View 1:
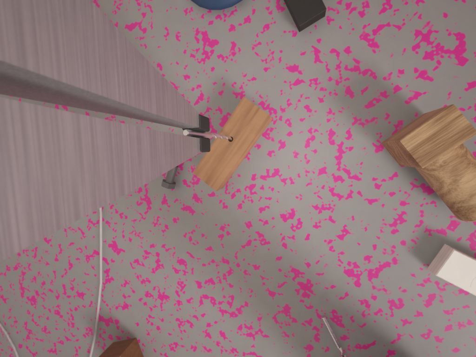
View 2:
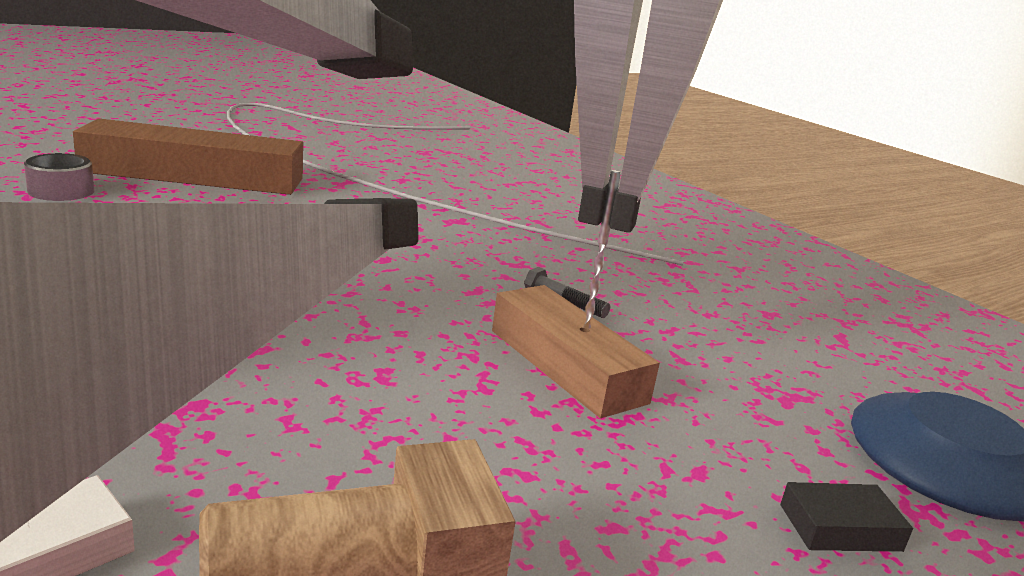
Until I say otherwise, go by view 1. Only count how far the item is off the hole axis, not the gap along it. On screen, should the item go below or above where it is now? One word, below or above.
below
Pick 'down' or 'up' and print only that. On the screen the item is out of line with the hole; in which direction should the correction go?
down
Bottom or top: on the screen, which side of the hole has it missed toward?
top
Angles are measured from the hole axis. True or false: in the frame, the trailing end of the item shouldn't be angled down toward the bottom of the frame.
True
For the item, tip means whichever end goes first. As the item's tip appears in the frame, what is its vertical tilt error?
Tip tilted up
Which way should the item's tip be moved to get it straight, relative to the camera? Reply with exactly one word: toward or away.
away
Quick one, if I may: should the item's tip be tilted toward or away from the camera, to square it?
Away
